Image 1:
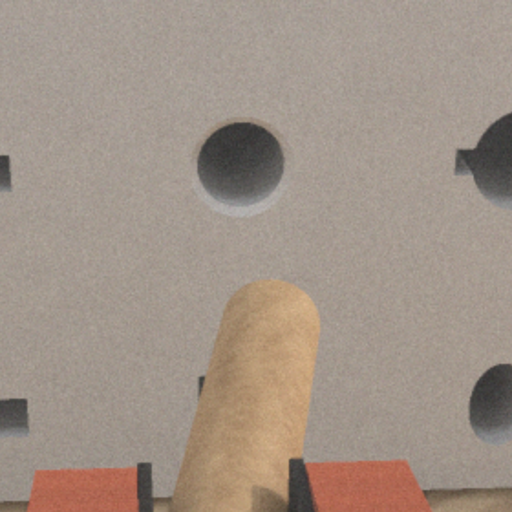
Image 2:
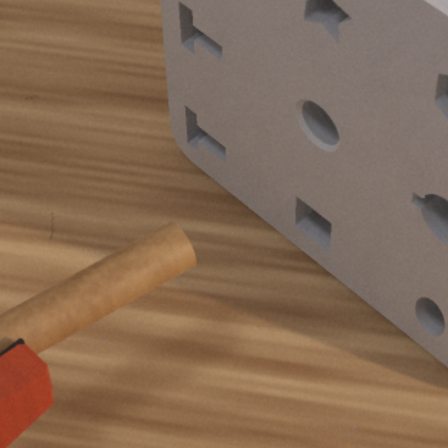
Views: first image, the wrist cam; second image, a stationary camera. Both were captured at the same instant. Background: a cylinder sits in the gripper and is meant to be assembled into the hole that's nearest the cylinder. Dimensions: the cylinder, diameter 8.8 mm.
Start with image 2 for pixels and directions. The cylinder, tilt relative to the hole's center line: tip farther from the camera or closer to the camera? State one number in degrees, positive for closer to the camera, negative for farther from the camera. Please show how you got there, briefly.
If it were straight, the cylinder would be seen about 68° from end-on
It's seen about 73° from end-on
Its tail end leans 73 - 68 = 5° farther from the camera, so its tip points closer to the camera
=> 5
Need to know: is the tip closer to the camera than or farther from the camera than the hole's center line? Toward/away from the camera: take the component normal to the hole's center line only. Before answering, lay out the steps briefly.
Image 2: tip at (182, 243), hole at (317, 125)
Image 1: tip at (270, 325), hole at (241, 167)
Let g be the gap along the axis, d the offset away from image 2's camera, and s the offset downward in image 2
s ≈ 1.9 mm
In image 2 it looks 30.8 mm out along the axis: 0.88 g + 0.48 d = 30.8
In image 1 it looks -0.3 mm across the axis (right is positive): -0.67 d + 0.74 s = -0.3
Solving: g = 33.6 mm, d = 2.5 mm
=> farther
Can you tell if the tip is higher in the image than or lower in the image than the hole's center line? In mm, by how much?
lower, 1.9 mm
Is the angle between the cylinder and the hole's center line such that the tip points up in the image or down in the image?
down
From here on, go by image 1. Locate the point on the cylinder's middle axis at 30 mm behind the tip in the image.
(235, 494)
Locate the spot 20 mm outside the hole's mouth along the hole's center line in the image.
(255, 235)
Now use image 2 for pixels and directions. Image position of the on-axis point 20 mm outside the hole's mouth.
(237, 187)
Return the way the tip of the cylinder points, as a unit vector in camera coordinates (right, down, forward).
[0.83, -0.47, 0.30]
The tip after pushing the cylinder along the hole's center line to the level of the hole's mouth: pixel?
(318, 138)
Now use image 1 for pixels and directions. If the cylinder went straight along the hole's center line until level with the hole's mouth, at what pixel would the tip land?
(244, 196)
